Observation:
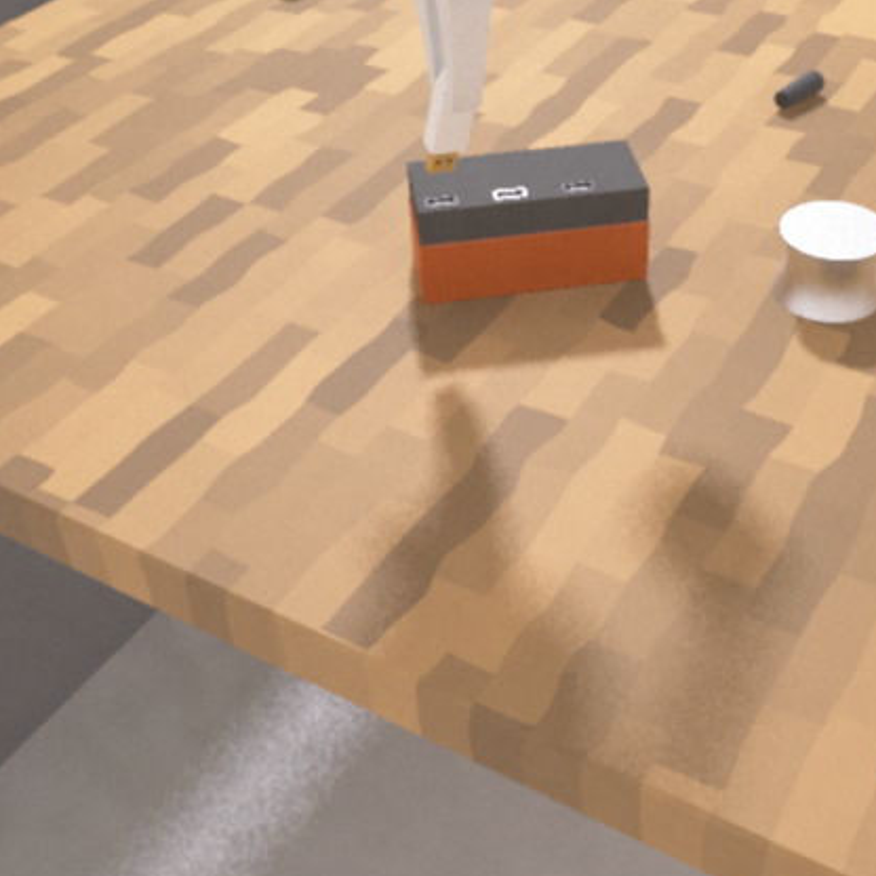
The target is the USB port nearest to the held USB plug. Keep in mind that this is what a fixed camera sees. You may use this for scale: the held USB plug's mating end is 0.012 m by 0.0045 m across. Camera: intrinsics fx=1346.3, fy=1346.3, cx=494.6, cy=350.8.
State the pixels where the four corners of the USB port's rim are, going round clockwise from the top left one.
[427, 199], [454, 196], [456, 202], [428, 205]
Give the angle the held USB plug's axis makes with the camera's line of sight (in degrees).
54°
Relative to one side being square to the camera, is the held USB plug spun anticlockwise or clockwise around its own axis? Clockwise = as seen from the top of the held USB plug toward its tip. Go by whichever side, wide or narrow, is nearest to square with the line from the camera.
anticlockwise
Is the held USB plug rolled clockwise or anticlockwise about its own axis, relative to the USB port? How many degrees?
Unclear from this view: somewhere between 14° clockwise and 21° anticlockwise. I'd look again from closer, or from another side.
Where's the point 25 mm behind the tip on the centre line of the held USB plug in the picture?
[450, 121]
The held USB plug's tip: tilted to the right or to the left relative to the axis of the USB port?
left
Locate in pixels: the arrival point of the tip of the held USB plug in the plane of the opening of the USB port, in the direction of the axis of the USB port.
[441, 201]
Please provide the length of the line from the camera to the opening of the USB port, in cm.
58.8 cm
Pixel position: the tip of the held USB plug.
[439, 169]
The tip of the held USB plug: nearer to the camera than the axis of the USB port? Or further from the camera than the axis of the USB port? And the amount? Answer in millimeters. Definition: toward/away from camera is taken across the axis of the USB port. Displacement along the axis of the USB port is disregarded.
0.0 mm
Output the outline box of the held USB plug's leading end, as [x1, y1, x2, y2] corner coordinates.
[424, 164, 454, 173]
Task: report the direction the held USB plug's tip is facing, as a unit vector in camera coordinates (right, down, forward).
[-0.20, 0.70, 0.69]
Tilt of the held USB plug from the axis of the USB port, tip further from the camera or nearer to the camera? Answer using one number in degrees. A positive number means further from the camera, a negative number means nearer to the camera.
8
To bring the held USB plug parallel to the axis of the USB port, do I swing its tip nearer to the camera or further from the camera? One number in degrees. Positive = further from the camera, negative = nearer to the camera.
-8
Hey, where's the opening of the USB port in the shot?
[441, 201]
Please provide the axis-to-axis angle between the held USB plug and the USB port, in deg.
15°
